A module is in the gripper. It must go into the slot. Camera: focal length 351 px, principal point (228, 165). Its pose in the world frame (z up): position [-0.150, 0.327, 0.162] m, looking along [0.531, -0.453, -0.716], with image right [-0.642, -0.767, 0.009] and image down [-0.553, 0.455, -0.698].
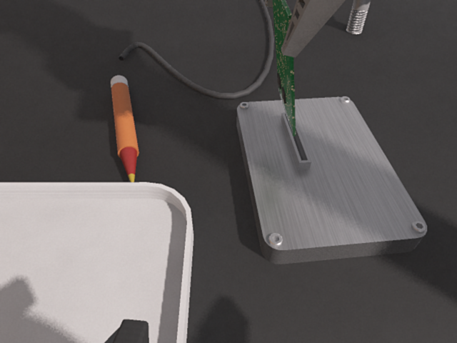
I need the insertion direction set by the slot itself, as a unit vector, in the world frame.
[0.00, 0.00, -1.00]

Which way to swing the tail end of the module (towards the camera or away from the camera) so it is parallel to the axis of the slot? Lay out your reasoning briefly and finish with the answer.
Lower end at (286, 112)
50 mm back along its center line: (282, 29)
If it were straight, that would be at (300, 27)
The difference has a component of 3.2 px towards the camera
At about 0.94 px/mm, that's 3.2 / 0.94 = 3.4 mm
Its tail end leans asin(3.4 / 50) = 4° that way, so its lower end points away from the camera
=> away

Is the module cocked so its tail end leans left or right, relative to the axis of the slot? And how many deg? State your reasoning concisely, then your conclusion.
Lower end at (286, 112)
50 mm back along its center line: (282, 29)
If it were straight, that would be at (300, 27)
The difference has a component of 16.8 px left
At about 2.12 px/mm, that's 16.8 / 2.12 = 7.9 mm
Its tail end leans asin(7.9 / 50) = 9° that way, so its lower end points right
=> left, 9°

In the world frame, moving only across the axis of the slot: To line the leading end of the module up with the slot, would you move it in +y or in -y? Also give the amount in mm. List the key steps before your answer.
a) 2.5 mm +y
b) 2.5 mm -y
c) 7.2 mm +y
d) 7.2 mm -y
Move right ≈ 7.5 mm, along [-0.80, -0.60, 0.00]
Move away from the camera ≈ 3.4 mm, along [0.60, -0.80, 0.00]
y: 7.5 × -0.6 + 3.4 × -0.8 = -7.2 mm
=> d

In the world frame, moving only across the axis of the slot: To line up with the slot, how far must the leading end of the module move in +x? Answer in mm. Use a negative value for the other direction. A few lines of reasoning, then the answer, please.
Move right ≈ 7.5 mm, along [-0.80, -0.60, 0.00]
Move away from the camera ≈ 3.4 mm, along [0.60, -0.80, 0.00]
x: 7.5 × -0.8 + 3.4 × 0.6 = -4.0 mm
=> -4.0

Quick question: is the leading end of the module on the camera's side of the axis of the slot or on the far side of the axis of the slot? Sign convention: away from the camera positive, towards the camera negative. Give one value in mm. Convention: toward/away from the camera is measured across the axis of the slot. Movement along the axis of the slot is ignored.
-3.4

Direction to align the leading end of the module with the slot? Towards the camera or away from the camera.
away

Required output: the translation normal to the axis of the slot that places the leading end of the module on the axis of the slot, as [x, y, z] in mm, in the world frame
[-4.0, -7.2, 0.0]

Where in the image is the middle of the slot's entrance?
(295, 135)

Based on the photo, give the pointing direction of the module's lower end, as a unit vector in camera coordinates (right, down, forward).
[0.16, 0.67, 0.73]

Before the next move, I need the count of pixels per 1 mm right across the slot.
1.6

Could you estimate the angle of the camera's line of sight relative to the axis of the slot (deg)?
50°

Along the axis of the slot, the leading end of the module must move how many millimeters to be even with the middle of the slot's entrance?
19.0 mm

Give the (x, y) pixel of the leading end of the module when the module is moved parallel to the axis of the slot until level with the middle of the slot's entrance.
(282, 137)

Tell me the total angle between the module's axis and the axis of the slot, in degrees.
10°
